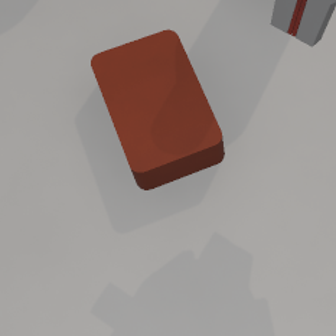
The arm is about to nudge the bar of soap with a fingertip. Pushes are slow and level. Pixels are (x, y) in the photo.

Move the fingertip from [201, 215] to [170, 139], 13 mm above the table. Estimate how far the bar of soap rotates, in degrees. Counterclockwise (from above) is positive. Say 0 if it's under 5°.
0
